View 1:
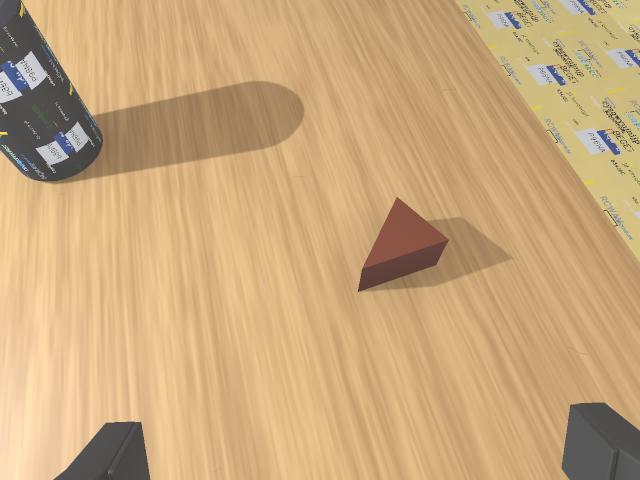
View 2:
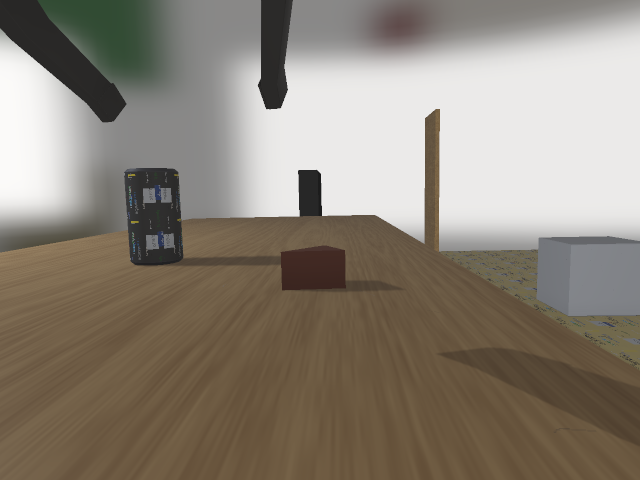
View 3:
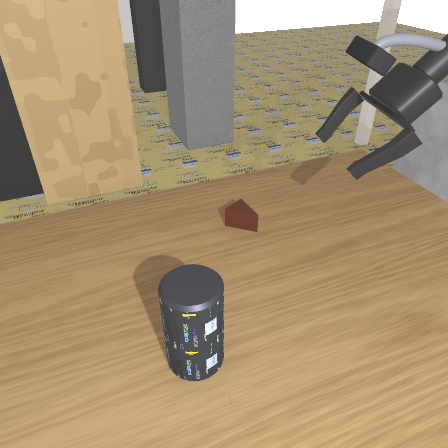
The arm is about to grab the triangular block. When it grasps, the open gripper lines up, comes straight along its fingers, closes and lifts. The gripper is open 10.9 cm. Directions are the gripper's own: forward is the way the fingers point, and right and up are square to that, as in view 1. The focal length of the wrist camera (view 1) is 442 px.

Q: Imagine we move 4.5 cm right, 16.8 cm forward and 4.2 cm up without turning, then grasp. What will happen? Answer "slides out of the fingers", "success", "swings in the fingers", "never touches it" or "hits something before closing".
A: never touches it
